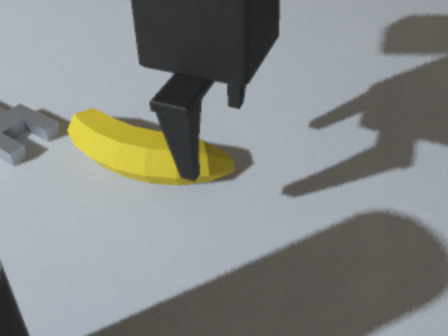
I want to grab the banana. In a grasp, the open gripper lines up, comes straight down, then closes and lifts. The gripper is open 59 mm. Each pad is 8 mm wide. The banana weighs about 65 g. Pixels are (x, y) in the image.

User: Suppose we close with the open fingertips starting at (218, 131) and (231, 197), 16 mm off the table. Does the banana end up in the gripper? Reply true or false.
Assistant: false
